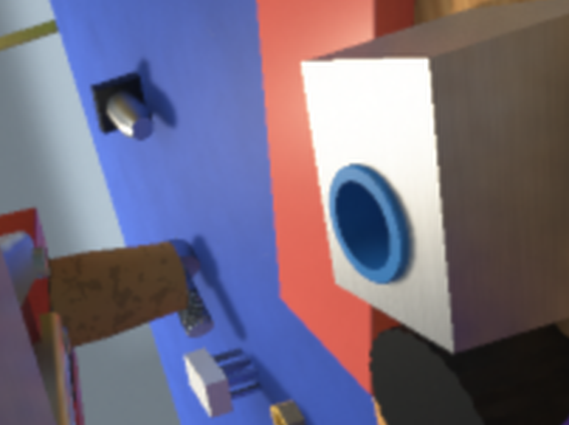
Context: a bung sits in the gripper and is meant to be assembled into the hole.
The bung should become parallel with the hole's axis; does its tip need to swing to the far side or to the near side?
Near side

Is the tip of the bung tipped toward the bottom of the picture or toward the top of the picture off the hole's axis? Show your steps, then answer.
Tip at (175,275)
20 mm back along its center line: (87,296)
If it were straight, that would be at (89,302)
The difference has a component of 6.0 px toward the top of the picture
At about 4.53 px/mm, that's 6.0 / 4.53 = 1.3 mm
Its back end leans asin(1.3 / 20) = 4° that way, so its tip points toward the bottom of the picture
Answer: Down

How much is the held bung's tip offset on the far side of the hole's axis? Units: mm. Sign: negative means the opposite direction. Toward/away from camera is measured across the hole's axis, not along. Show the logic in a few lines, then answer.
Tip at (175,275), hole at (361,225)
Gap along the axis ≈ 40.2 mm
Pushed straight in, it lands at (350,220)
Its miss has a component of 8.0 px to the far side
Scale that way ≈ 2.3 px/mm
Offset = 8.0 / 2.3 = 3.5 mm
Answer: 3.5
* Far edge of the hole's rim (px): (340,232)
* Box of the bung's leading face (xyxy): [164, 242, 188, 309]
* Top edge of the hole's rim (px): (345,181)
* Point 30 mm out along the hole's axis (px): (226,268)
